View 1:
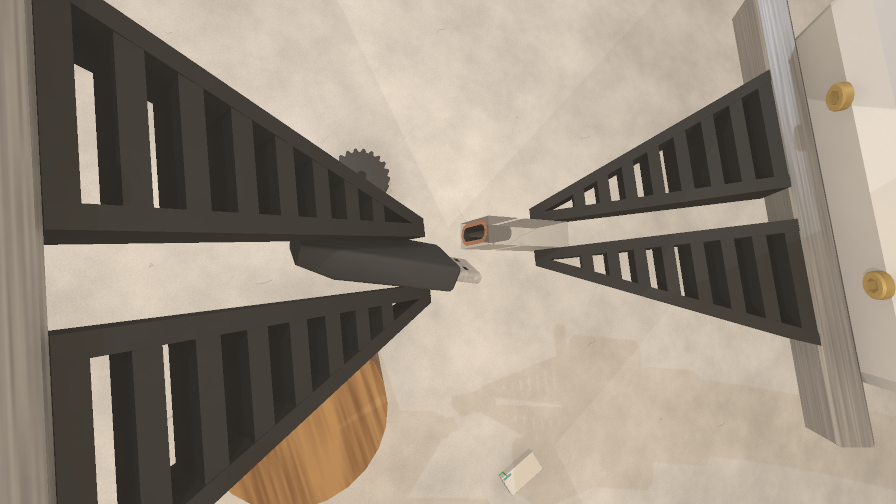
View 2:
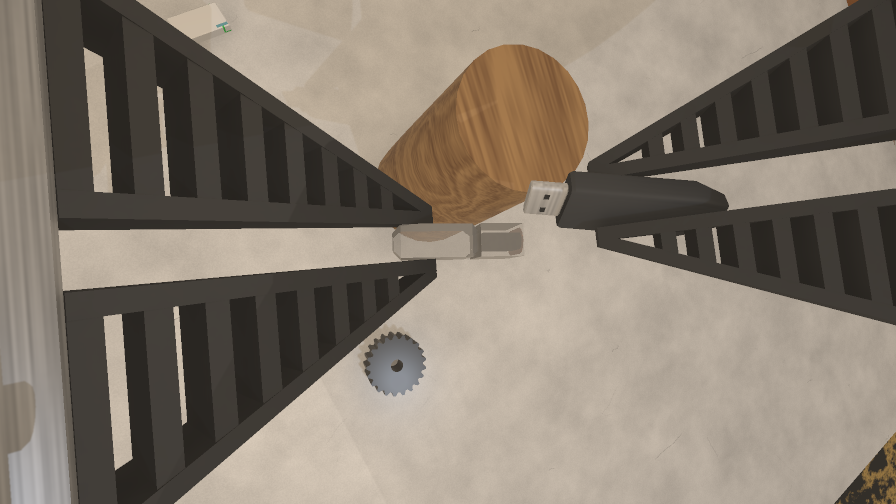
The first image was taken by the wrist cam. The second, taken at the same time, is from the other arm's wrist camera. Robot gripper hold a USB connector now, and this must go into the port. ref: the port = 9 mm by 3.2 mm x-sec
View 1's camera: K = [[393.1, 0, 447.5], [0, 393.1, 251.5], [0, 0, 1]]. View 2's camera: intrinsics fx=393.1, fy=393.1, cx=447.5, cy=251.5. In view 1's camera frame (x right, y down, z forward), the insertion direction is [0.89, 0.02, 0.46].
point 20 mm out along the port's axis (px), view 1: (388, 228)
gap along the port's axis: 2.2 mm

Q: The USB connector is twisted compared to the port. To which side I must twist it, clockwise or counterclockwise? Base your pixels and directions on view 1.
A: Counterclockwise

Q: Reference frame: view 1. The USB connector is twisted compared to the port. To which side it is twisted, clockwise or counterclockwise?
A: Clockwise
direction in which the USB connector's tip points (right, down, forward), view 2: [-1.00, -0.08, 0.01]
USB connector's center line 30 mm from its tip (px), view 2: (681, 209)
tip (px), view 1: (471, 271)

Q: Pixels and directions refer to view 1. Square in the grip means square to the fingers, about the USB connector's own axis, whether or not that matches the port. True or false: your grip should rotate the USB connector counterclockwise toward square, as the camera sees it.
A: True

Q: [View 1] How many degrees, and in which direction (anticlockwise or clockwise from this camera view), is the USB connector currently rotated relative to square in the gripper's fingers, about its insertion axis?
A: 32°, clockwise
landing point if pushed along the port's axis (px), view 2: (516, 197)
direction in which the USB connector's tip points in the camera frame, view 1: [0.82, 0.14, 0.56]

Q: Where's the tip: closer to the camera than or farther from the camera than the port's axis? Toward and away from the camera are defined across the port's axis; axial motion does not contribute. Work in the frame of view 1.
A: closer

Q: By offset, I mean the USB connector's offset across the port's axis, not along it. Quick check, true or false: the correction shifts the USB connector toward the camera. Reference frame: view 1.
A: False

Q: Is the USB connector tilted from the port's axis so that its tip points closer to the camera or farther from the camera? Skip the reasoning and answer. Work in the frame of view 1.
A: farther

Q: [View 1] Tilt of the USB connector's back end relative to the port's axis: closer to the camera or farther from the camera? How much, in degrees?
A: closer, 7°
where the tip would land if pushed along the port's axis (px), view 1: (479, 271)
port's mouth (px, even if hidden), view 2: (514, 242)
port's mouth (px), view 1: (473, 233)
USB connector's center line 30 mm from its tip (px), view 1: (333, 251)
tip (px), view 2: (527, 197)

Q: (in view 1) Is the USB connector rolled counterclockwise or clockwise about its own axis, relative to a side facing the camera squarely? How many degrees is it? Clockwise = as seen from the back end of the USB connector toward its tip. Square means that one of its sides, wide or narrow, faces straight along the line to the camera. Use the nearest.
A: clockwise, 23°

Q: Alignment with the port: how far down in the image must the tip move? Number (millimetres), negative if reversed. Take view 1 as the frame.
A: -8.3

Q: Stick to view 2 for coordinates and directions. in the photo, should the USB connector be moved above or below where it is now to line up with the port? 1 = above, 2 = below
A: 2
